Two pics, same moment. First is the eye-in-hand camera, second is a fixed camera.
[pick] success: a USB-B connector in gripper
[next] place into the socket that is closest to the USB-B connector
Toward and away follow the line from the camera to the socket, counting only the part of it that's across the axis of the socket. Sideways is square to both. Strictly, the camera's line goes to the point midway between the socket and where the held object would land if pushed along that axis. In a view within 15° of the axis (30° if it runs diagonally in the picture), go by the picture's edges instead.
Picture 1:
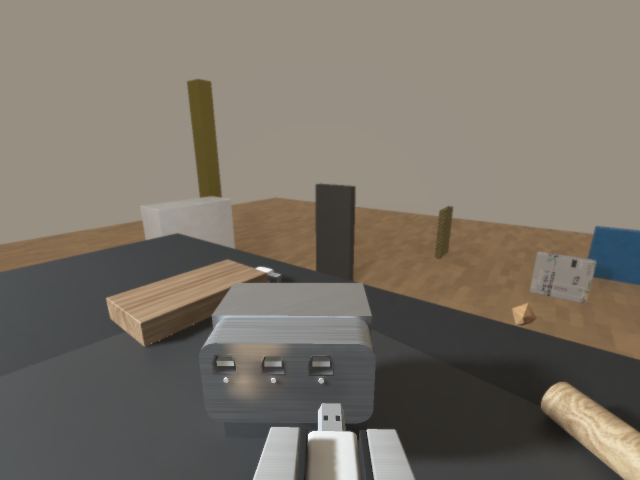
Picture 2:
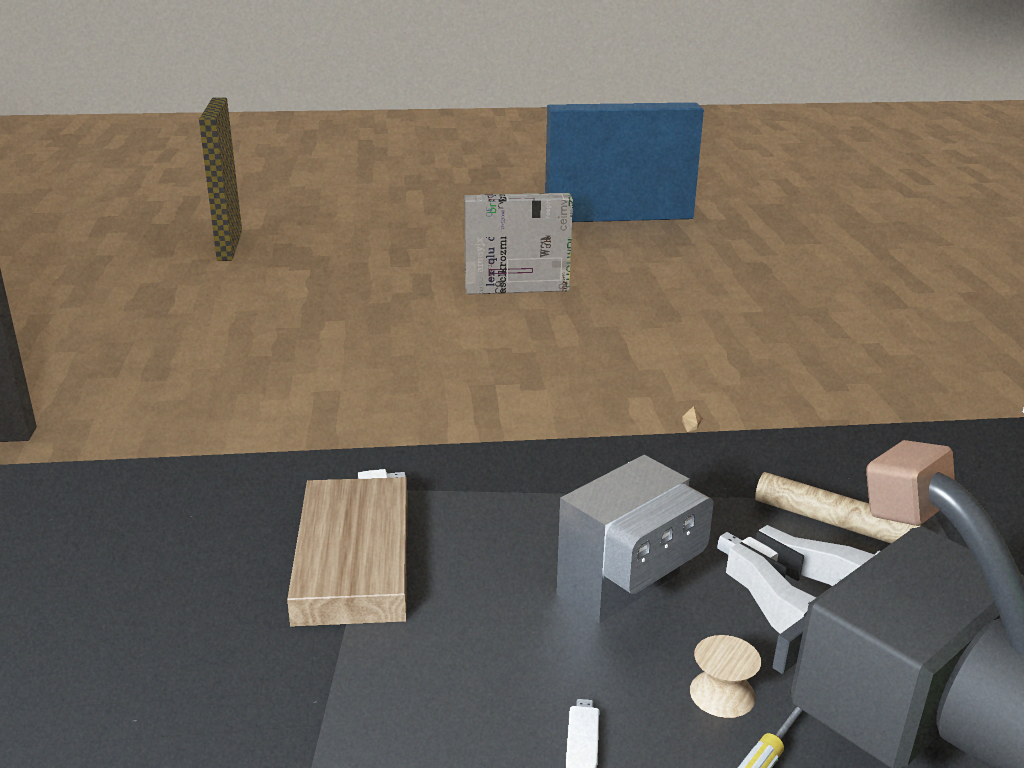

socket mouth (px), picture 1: x=321, y=365
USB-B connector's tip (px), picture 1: x=331, y=412
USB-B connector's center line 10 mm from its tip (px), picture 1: x=331, y=441
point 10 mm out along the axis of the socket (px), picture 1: x=320, y=385
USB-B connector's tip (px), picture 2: x=722, y=539
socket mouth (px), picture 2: x=689, y=522
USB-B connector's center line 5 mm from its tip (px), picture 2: x=730, y=543
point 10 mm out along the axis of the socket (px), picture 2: x=703, y=531
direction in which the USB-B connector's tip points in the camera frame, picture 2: [-0.67, -0.36, 0.65]
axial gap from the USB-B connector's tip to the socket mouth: 19.9 mm
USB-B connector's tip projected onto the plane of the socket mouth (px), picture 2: x=692, y=522
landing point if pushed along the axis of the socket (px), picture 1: x=330, y=369

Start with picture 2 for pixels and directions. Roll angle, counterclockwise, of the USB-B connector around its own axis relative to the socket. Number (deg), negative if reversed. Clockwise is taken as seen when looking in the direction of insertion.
-1.3

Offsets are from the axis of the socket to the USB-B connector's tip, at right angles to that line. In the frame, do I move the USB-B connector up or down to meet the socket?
down

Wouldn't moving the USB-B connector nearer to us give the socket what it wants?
Yes

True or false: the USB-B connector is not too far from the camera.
False

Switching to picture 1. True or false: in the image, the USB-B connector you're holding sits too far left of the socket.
False

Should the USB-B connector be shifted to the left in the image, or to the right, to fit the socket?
It should be shifted to the left.
